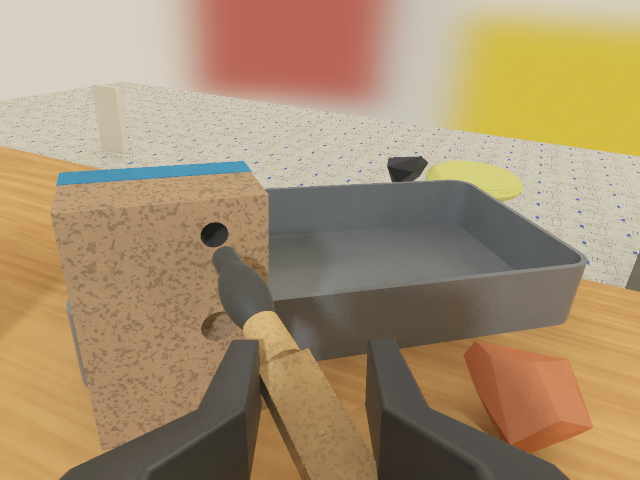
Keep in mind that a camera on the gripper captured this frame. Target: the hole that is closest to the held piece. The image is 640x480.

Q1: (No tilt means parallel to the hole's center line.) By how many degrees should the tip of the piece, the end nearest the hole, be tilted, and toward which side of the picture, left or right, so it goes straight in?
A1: 3° to the right

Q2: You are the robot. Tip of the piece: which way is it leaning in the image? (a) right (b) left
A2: b

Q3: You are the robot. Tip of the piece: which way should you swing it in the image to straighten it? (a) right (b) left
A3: a

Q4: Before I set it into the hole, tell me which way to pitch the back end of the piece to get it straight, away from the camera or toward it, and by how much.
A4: Toward the camera by 14°

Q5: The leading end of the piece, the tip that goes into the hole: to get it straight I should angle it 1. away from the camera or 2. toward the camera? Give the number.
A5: 1

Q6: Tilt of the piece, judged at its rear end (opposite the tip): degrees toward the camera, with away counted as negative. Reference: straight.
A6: -14°
